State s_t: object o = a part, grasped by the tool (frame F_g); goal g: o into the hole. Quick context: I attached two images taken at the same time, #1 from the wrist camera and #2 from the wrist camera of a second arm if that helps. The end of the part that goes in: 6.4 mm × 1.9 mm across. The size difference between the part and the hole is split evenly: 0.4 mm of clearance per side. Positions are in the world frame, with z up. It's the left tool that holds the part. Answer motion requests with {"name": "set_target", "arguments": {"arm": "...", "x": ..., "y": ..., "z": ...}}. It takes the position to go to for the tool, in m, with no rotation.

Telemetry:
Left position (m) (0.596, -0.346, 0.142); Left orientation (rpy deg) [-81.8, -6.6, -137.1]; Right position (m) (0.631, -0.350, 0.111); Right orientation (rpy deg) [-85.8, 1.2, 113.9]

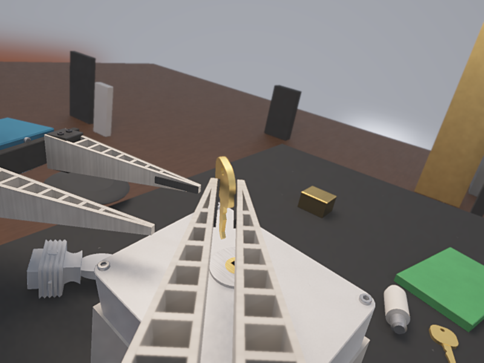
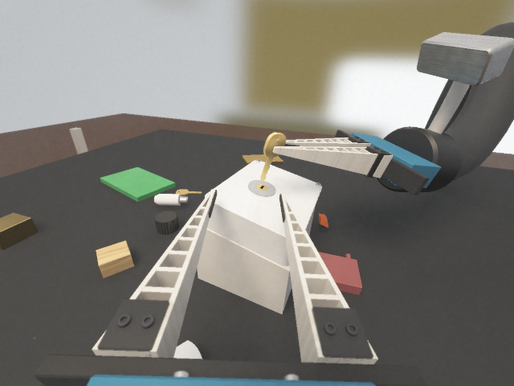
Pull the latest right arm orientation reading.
[-85.8, 1.2, 113.9]
